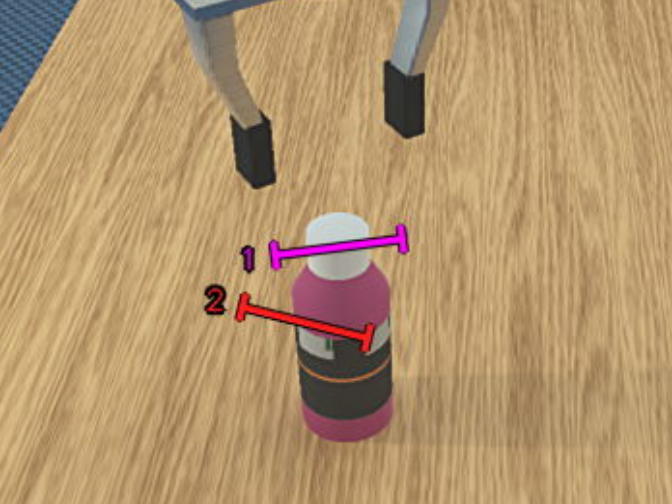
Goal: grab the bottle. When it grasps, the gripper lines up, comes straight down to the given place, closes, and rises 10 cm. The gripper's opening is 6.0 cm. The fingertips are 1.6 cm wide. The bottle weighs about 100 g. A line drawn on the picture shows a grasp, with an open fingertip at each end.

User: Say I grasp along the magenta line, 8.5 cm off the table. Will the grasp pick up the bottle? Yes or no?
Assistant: No
